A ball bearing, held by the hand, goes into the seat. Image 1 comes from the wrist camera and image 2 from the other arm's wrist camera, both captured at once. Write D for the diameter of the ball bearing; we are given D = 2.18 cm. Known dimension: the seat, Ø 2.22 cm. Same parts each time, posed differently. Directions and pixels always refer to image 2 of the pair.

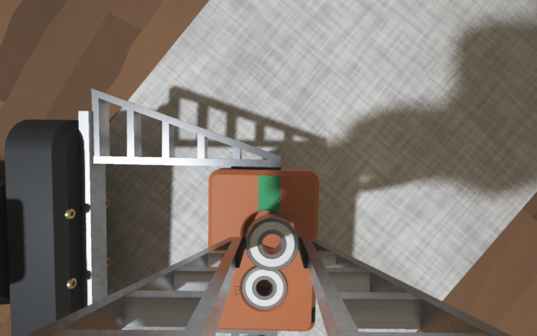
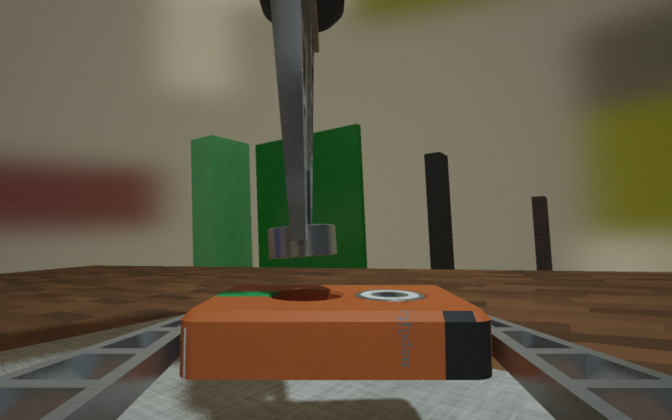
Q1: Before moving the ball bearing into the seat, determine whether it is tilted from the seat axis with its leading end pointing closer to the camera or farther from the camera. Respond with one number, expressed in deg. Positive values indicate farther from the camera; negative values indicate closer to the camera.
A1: -4
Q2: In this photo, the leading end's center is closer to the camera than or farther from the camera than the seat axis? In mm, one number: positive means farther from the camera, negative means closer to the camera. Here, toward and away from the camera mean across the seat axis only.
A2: +2.6
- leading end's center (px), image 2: (303, 256)
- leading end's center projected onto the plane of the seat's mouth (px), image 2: (303, 293)

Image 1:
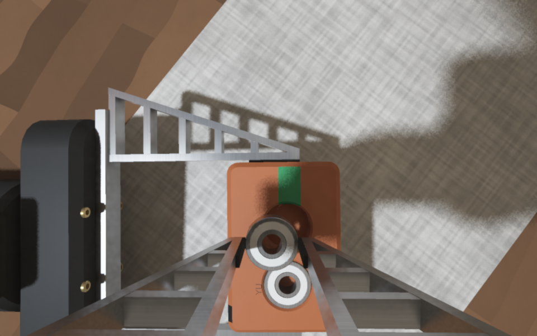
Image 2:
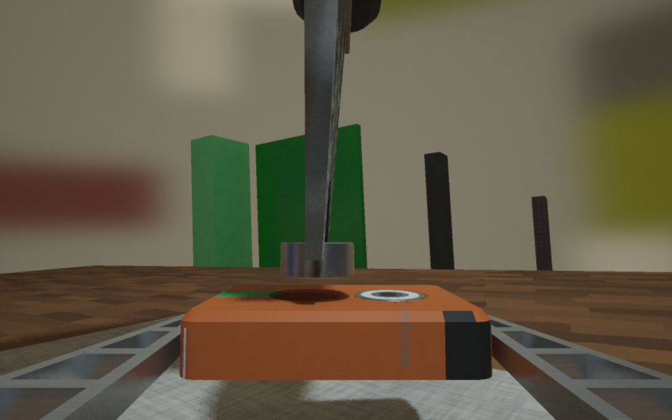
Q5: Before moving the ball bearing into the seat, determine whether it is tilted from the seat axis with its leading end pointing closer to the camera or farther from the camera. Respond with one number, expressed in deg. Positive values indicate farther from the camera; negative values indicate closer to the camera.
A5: -2
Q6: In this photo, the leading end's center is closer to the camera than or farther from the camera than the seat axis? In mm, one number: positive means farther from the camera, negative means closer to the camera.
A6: -7.3
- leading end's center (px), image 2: (317, 274)
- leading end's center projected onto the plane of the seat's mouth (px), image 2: (317, 298)

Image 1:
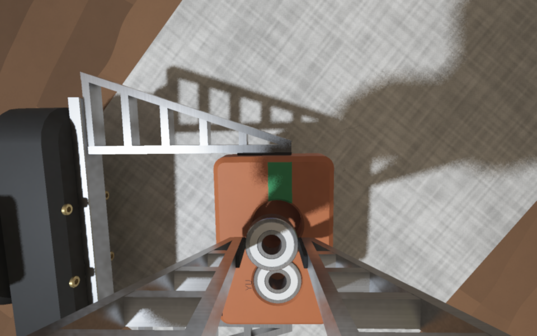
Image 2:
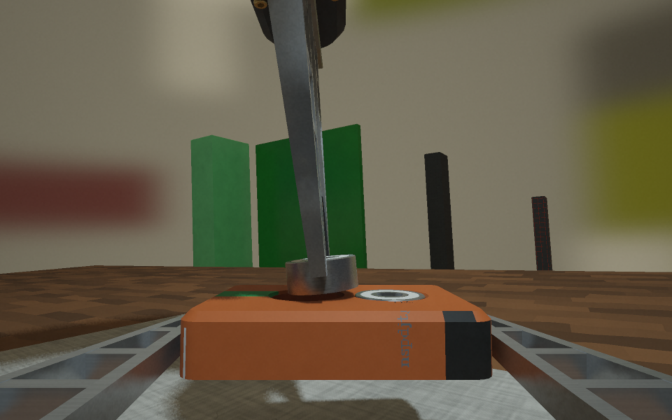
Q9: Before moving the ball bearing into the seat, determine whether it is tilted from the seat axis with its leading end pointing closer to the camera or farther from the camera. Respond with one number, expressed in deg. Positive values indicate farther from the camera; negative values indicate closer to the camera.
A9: -1
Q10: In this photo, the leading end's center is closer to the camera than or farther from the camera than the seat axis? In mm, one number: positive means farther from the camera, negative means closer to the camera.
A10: -2.7
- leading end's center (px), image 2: (323, 288)
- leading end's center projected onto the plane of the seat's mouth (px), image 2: (323, 295)

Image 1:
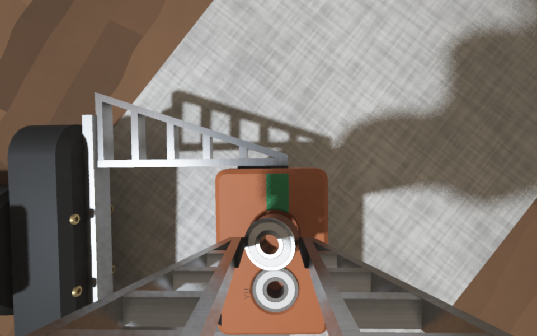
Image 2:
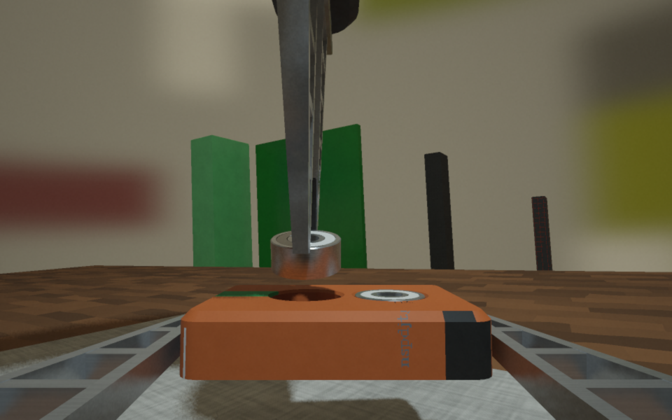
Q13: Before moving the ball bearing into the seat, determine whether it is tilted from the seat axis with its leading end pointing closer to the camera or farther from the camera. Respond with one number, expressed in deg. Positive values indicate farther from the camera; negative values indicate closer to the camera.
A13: +15
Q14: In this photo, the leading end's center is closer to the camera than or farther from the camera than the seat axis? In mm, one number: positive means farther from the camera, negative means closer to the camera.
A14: -0.1
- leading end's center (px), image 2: (306, 267)
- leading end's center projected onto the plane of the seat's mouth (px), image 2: (306, 294)

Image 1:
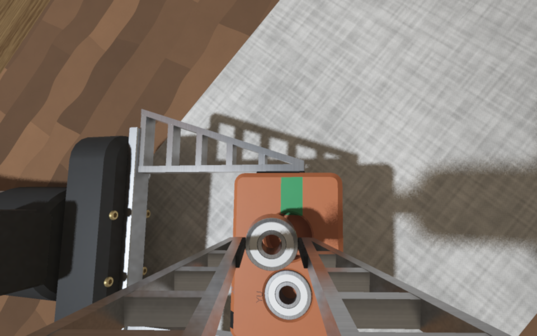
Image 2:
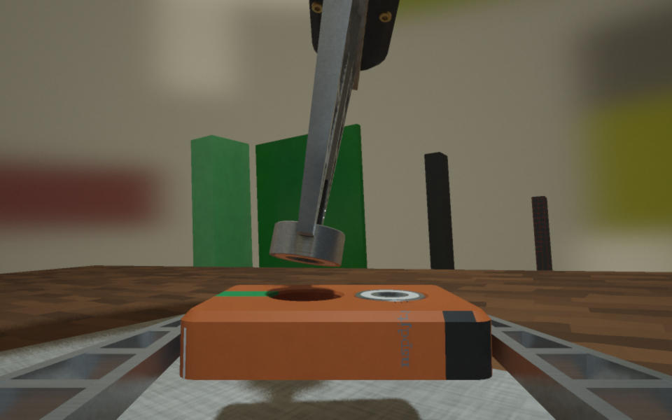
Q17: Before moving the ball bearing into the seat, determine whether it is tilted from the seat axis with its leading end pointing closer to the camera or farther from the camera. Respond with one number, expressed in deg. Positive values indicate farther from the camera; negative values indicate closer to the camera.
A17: -10
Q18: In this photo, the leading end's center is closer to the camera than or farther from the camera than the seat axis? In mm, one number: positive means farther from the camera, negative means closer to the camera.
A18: -5.7
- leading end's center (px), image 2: (305, 260)
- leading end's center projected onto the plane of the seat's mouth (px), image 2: (305, 297)
